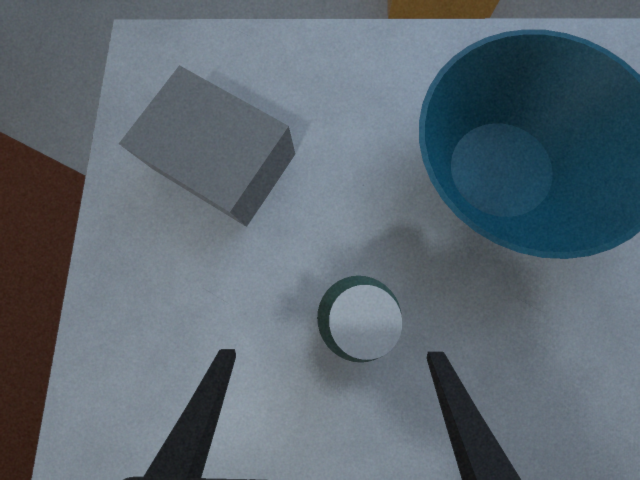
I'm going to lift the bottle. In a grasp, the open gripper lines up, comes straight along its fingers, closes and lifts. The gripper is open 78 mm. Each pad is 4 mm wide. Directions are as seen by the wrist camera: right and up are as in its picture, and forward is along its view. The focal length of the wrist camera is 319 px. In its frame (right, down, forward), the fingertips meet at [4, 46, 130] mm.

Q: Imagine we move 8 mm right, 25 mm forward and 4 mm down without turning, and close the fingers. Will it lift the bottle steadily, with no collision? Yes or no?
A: No

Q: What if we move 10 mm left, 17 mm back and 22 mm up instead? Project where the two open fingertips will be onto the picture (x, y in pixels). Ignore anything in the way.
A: [193, 307] and [414, 308]

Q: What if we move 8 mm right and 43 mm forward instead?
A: [271, 324] and [416, 325]

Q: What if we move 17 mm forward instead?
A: [245, 339] and [414, 340]

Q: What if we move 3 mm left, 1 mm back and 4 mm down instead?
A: [227, 362] and [420, 364]

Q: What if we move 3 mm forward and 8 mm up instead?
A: [237, 332] and [424, 333]

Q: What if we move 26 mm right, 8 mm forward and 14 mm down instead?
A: [299, 376] and [480, 379]

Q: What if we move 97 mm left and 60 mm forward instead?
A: [100, 316] and [228, 317]

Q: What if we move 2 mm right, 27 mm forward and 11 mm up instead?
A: [254, 311] and [413, 312]
